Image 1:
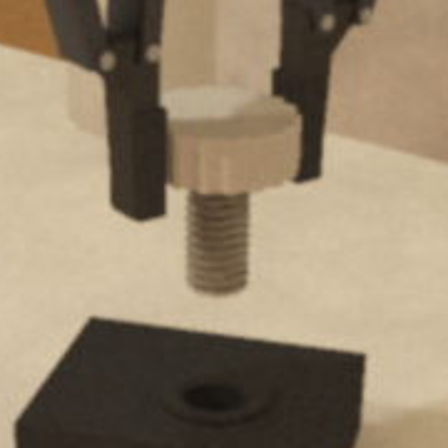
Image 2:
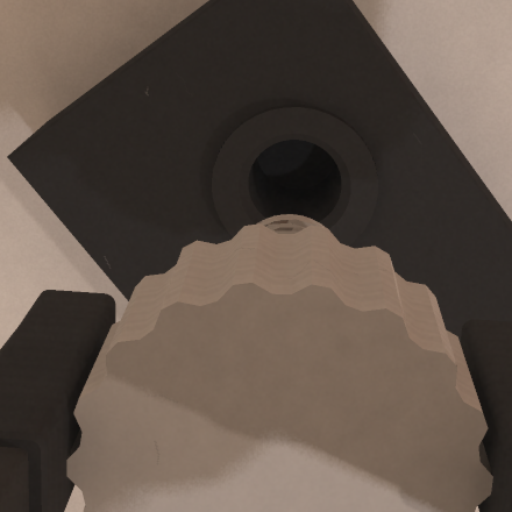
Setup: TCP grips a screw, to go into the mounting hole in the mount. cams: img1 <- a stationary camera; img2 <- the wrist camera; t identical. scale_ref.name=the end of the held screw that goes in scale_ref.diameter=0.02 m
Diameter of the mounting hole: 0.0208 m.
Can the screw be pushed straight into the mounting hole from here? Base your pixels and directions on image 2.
Yes. It's lined up and straight, so slide it straight in.
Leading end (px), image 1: [216, 285]
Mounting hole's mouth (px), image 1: [214, 393]
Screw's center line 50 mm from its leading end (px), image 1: [219, 126]
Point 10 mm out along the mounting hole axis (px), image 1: [215, 365]
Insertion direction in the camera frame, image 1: [-0.06, 0.81, 0.59]
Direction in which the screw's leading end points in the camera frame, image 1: [-0.06, 0.80, 0.59]
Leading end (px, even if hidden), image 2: [289, 264]
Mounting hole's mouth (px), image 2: [294, 187]
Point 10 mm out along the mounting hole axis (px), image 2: [293, 204]
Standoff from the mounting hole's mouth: 37.8 mm
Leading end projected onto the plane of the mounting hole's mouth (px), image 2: [294, 188]
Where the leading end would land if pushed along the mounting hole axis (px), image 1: [214, 393]

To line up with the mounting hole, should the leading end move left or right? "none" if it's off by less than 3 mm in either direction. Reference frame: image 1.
none
